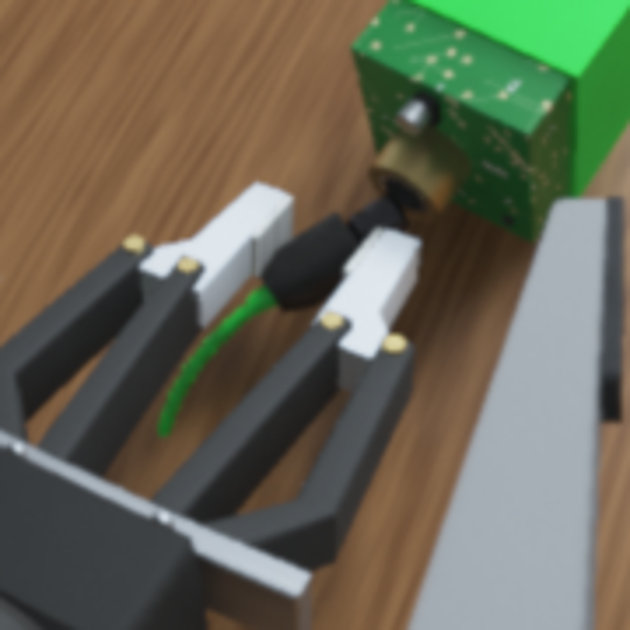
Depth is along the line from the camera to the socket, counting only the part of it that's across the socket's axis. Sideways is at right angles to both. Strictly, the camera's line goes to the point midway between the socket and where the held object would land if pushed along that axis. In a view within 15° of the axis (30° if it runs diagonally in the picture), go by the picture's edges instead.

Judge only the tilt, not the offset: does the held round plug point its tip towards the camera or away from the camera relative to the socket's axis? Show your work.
If it were straight, the held round plug would be seen about 69° from end-on
It's seen about 85° from end-on
Its rear end leans 85 - 69 = 16° away from the camera, so its tip points towards the camera
=> towards

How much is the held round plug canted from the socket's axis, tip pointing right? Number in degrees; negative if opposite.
21

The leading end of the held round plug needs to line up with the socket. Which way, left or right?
left
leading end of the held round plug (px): (401, 208)
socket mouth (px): (402, 194)
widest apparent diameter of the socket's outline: 47 px
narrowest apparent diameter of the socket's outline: 17 px
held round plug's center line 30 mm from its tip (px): (300, 274)
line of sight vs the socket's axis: 69°
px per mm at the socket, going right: 4.1
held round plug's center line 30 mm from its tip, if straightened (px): (332, 303)
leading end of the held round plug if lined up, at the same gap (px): (398, 200)
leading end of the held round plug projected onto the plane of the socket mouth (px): (405, 203)
